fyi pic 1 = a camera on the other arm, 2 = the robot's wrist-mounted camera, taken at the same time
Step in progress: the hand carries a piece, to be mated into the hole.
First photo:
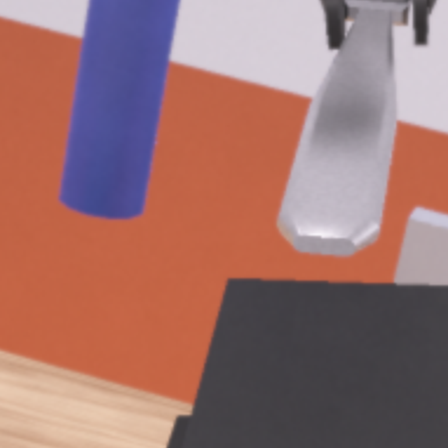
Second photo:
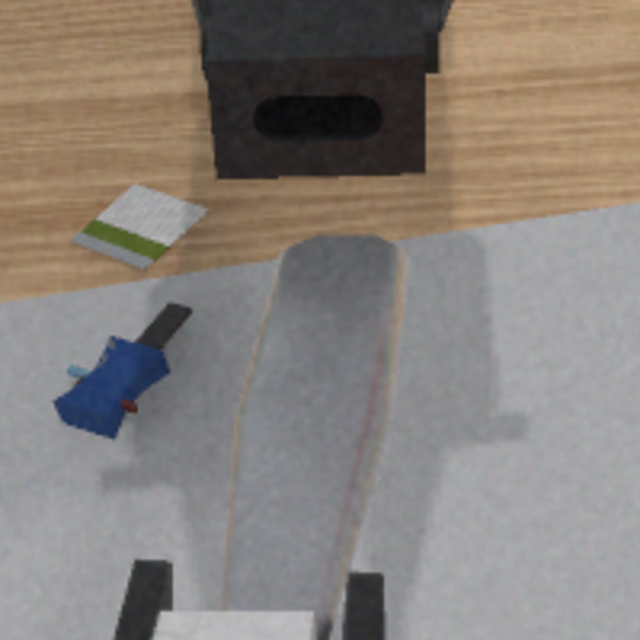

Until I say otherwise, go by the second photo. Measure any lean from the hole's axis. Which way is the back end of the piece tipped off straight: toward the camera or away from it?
The back end is tipped toward the camera.
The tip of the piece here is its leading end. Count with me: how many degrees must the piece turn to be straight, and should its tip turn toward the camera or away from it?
9 degrees, toward the camera.
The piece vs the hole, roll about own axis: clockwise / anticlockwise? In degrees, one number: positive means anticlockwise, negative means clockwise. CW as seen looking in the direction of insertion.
2
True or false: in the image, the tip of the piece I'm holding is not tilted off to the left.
True
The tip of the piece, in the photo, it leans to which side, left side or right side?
right
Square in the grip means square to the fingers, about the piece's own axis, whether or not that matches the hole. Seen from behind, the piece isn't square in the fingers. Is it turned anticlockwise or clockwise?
anticlockwise
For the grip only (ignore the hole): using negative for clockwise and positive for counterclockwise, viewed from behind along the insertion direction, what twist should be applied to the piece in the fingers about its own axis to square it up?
-7°
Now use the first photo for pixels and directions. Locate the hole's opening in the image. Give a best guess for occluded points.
(342, 347)
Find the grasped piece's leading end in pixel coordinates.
(324, 245)
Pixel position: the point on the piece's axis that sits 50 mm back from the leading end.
(363, 66)
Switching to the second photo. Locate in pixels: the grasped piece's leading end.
(346, 246)
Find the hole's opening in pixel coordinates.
(318, 118)
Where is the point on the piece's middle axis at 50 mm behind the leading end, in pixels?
(292, 539)
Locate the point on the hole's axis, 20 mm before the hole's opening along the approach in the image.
(315, 219)
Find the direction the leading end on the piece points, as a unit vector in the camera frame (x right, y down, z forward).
[0.06, -0.48, 0.88]
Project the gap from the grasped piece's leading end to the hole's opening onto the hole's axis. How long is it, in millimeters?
25.1 mm
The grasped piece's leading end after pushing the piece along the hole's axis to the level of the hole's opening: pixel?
(347, 117)
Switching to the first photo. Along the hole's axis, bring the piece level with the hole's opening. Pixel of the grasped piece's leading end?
(312, 345)
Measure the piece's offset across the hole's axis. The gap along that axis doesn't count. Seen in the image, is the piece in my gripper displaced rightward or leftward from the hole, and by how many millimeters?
Leftward, 3.2 mm
